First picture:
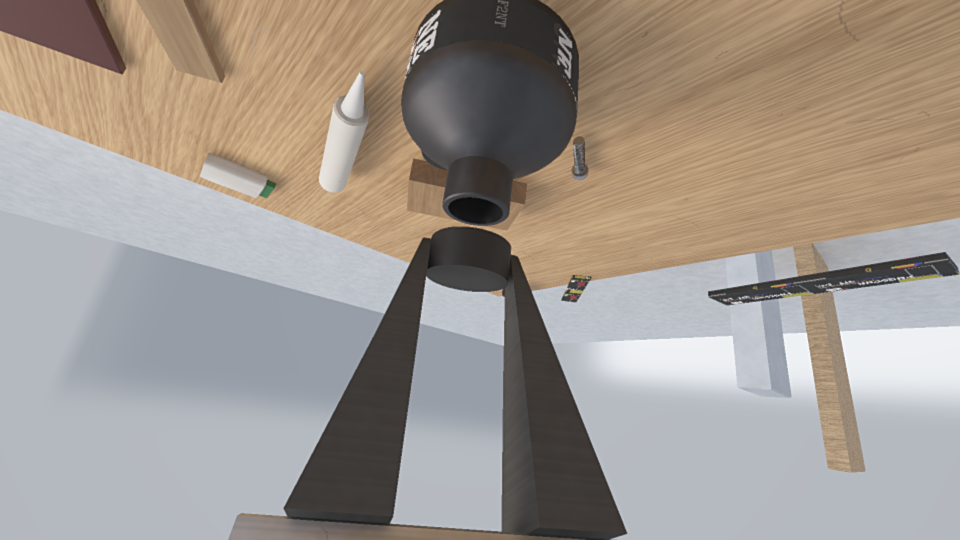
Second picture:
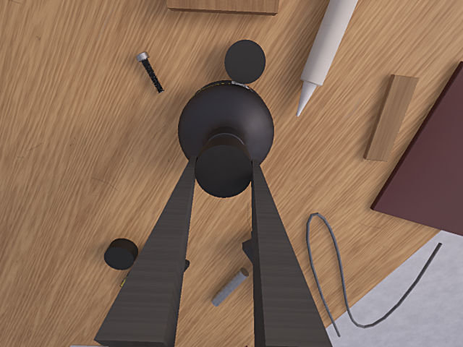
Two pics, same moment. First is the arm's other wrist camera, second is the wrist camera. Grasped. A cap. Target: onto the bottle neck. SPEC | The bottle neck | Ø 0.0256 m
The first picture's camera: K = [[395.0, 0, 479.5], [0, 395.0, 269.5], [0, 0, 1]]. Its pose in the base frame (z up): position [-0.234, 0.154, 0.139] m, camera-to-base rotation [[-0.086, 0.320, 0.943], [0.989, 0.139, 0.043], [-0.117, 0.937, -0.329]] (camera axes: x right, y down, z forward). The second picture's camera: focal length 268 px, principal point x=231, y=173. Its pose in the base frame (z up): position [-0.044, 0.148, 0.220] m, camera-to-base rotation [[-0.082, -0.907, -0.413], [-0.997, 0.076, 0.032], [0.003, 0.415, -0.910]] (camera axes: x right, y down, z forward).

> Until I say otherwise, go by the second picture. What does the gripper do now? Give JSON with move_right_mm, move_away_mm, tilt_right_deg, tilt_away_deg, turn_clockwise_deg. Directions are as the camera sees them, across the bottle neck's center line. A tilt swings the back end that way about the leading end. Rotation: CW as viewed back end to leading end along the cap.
{"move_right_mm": 0.1, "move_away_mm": 0.0, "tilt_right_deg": 0, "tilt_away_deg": 0, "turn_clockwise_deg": 0}
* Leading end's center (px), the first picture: x=471, y=243
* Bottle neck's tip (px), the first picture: x=475, y=211
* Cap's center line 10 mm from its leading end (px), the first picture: x=467, y=269
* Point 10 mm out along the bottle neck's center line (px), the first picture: x=472, y=235
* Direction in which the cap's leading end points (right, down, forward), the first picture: [0.12, -0.94, 0.33]
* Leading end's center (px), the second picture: x=224, y=162
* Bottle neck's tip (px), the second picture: x=224, y=153
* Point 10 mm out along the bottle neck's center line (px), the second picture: x=224, y=160
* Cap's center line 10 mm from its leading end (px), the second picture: x=223, y=169
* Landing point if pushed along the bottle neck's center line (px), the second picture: x=224, y=153
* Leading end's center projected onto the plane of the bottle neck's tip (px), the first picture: x=475, y=211

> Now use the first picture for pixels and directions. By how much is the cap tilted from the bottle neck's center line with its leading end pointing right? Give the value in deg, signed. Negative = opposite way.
0.1
